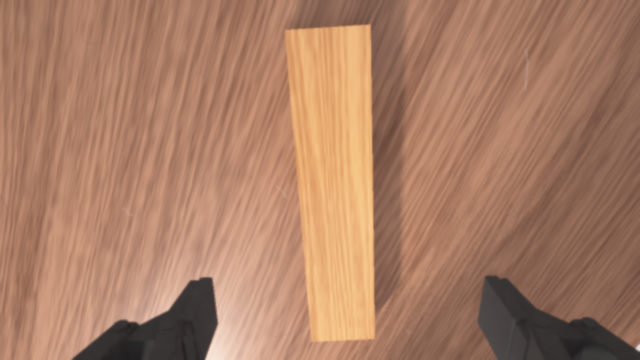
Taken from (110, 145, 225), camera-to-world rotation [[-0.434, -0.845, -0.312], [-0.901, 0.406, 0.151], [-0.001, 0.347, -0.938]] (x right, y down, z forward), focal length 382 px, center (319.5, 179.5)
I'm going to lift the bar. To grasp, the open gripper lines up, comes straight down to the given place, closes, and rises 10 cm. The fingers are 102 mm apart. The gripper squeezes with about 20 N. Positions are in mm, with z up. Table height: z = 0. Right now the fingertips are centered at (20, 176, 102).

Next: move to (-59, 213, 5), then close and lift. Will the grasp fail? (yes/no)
no

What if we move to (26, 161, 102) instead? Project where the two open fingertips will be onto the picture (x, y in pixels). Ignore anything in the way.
(243, 275) and (515, 273)

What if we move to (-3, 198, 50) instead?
(228, 285) and (416, 284)

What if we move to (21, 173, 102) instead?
(221, 297) and (487, 296)

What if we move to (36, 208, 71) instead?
(155, 257) and (376, 256)
